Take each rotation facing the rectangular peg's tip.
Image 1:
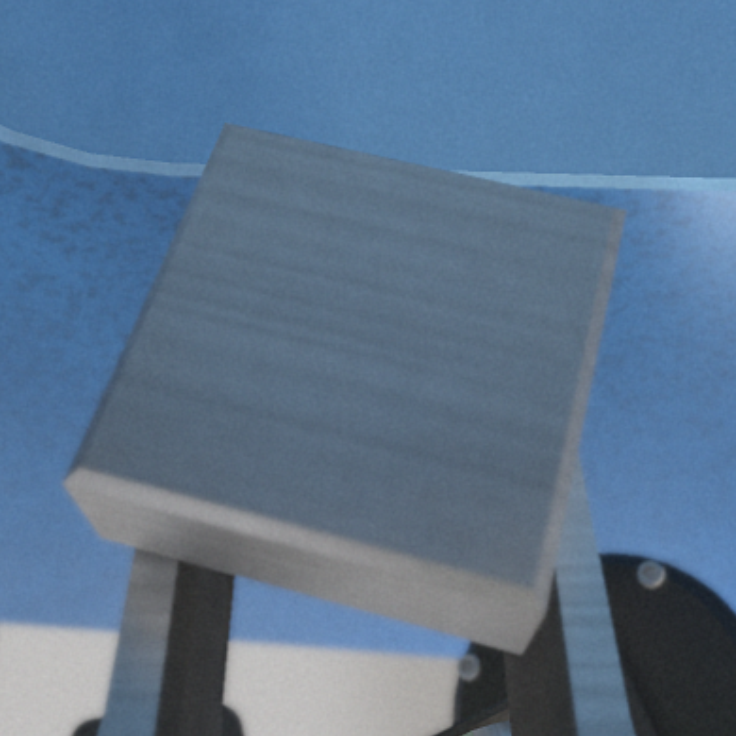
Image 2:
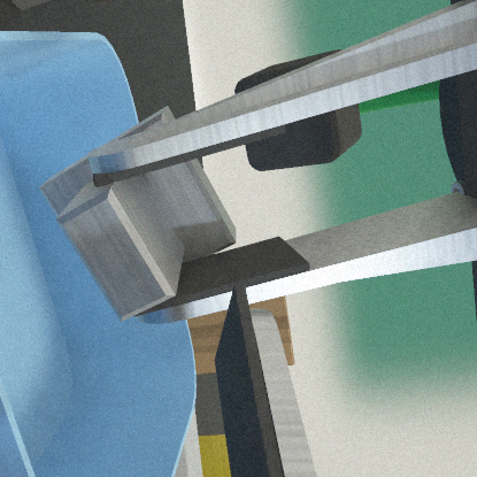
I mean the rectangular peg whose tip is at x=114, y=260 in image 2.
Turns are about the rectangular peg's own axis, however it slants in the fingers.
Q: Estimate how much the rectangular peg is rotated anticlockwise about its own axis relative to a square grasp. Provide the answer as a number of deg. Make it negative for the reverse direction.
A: 16
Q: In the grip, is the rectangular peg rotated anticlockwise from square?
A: Yes
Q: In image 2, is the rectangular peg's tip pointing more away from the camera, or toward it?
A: Toward
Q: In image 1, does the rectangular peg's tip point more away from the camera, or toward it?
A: Away
